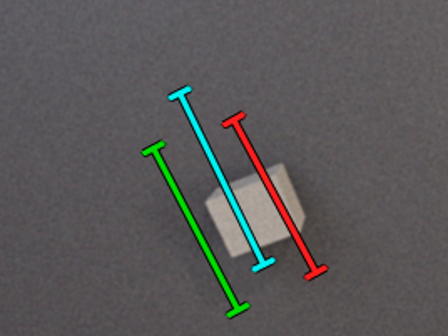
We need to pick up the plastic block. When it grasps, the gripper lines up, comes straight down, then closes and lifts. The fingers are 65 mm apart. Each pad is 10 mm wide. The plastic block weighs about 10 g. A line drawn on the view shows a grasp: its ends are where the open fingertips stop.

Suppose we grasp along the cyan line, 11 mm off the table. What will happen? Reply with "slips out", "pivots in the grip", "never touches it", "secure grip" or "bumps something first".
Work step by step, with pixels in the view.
Open fingertips: (179, 93) and (263, 264)
Way in: clear.
The fingers overlap it by 10 mm from their tips.
Width at the pads: 21 mm
Once gripped, the pads press on it head-on.
Weight: about 10 g
Center of mass: (257, 209), 7 mm horizontally from the middle of where it's gripped
The pads can hold that.
Answer: secure grip
